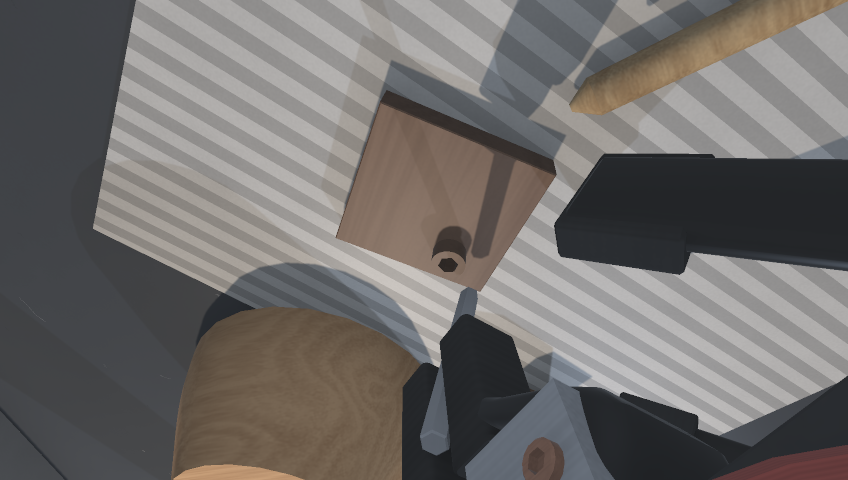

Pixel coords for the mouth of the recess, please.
[448, 265]

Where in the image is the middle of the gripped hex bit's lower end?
[469, 294]

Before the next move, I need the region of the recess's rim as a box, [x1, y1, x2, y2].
[438, 258, 457, 272]

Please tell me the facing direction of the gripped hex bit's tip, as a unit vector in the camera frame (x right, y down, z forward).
[0.19, -0.30, 0.93]

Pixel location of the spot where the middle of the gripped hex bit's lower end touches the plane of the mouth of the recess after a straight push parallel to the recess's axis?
[470, 286]

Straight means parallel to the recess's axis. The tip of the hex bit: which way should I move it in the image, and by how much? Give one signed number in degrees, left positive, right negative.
5°

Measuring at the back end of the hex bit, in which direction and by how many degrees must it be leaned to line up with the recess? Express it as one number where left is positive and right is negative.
-5°

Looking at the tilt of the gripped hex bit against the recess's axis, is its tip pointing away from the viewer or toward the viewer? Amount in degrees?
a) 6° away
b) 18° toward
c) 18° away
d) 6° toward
c

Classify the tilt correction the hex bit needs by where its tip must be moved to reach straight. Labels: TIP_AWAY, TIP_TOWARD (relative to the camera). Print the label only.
TIP_TOWARD

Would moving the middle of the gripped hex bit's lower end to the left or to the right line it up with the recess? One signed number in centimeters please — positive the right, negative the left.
-0.7

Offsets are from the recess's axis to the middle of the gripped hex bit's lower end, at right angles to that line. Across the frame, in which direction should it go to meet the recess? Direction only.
left

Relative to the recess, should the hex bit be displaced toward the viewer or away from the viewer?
Toward the viewer

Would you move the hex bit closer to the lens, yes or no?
Yes
